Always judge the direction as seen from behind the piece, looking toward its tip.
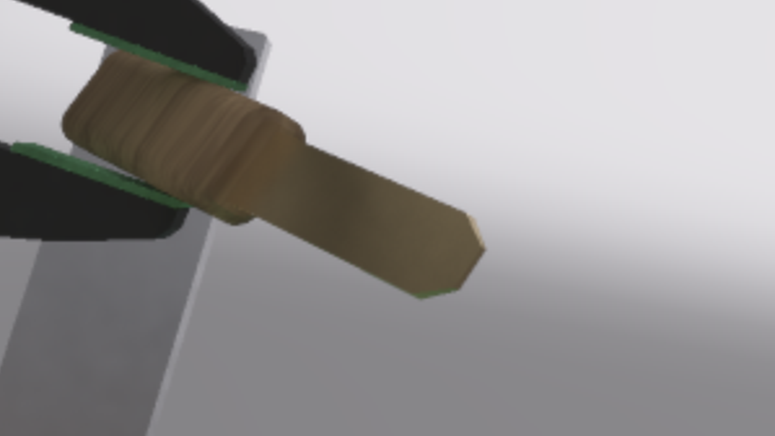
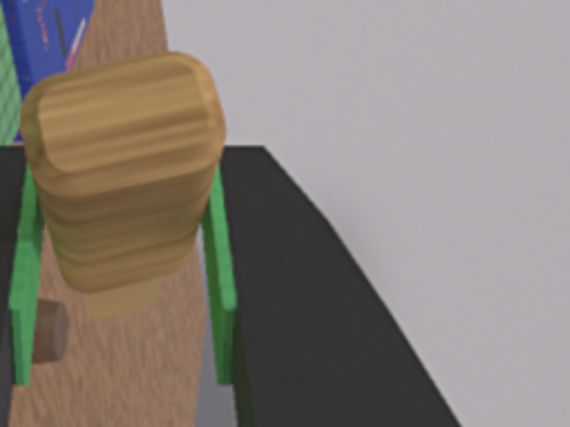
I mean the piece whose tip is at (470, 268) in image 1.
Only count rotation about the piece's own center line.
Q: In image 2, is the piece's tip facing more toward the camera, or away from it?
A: away
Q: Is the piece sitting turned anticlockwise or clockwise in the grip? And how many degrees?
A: anticlockwise, 13 degrees
